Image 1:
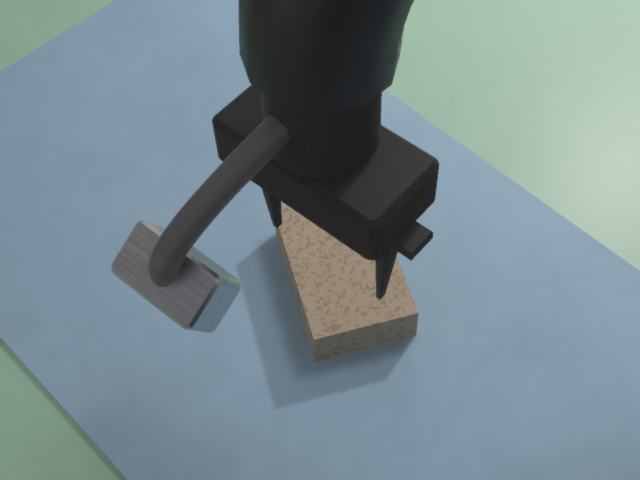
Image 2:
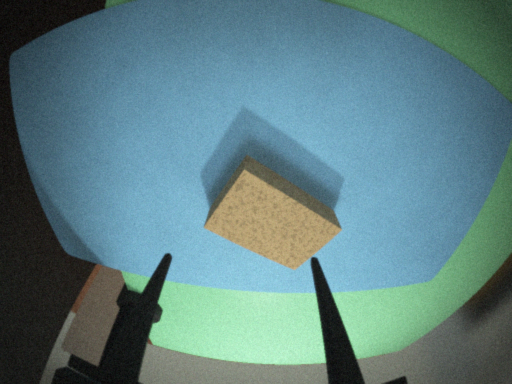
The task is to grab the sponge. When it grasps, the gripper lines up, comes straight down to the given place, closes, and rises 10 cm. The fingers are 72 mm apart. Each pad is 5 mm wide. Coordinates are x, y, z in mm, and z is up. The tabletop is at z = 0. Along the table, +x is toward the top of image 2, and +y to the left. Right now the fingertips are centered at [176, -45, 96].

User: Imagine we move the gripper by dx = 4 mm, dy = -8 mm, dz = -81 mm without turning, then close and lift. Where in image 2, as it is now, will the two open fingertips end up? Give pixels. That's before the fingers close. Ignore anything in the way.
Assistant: [212, 176] and [302, 176]

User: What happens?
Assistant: It slips out as the fingers close.

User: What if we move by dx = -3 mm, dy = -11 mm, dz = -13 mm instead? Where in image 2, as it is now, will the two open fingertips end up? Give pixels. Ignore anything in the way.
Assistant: [196, 244] and [324, 245]

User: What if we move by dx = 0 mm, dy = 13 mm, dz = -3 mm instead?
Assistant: [152, 249] and [284, 255]

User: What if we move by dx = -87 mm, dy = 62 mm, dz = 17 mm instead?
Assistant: [130, 328] and [210, 343]

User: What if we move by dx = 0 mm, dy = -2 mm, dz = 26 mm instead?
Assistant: [159, 297] and [323, 303]

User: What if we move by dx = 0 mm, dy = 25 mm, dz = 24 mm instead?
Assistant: [114, 284] and [260, 301]

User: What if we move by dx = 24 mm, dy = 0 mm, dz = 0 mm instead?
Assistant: [159, 221] and [319, 224]

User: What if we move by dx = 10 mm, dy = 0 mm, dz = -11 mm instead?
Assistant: [173, 227] and [310, 230]
